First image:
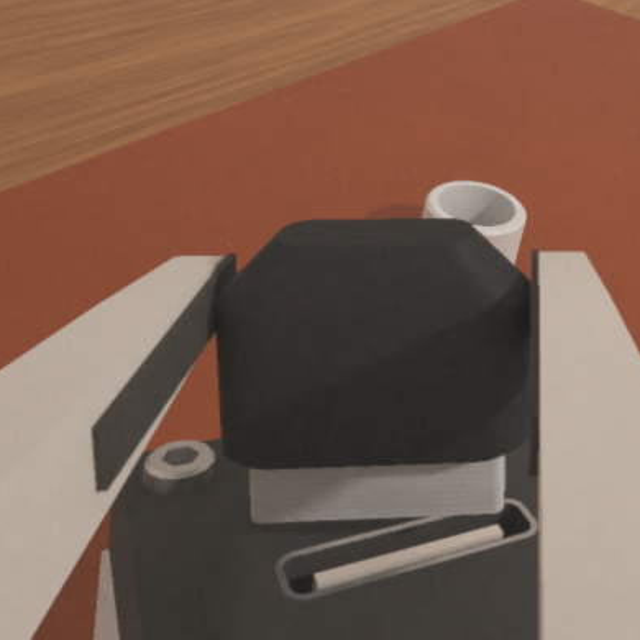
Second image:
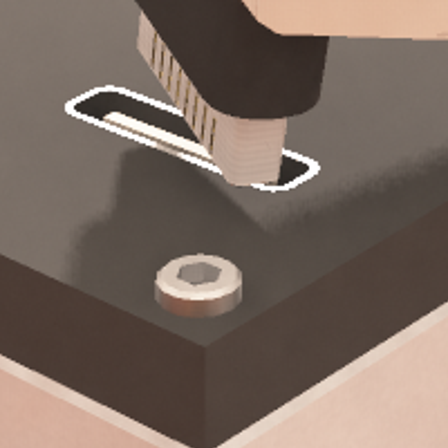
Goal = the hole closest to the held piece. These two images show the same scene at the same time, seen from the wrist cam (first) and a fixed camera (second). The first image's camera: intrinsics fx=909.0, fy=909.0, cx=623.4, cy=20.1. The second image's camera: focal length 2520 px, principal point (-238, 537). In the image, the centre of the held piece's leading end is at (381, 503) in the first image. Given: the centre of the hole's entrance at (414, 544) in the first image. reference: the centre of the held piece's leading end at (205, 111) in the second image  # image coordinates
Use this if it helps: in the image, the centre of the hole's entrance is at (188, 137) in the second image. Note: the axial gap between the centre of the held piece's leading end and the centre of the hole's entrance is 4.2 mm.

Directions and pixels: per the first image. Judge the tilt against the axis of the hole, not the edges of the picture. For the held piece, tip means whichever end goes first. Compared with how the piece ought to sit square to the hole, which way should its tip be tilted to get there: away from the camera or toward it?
Toward it

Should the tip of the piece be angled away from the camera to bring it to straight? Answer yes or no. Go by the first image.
no

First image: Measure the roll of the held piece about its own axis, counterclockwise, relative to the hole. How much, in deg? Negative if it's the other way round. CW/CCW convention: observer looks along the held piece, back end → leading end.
-27

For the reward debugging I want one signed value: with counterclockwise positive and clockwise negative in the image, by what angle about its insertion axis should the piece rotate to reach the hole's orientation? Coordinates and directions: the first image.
27°
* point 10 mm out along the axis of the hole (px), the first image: (426, 450)
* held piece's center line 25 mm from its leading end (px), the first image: (377, 268)
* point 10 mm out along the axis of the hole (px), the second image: (187, 33)
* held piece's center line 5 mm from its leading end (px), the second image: (211, 60)
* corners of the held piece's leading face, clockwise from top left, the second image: (133, 45), (182, 38), (282, 182), (230, 189)
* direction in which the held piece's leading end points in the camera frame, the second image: [0.01, 0.75, 0.66]
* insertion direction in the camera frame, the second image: [0.10, 0.81, 0.58]
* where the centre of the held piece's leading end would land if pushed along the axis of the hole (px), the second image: (205, 154)
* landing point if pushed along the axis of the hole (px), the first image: (376, 543)

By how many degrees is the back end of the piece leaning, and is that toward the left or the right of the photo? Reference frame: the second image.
6°, toward the right.

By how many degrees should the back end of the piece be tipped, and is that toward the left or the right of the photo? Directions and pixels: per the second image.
6°, toward the left.
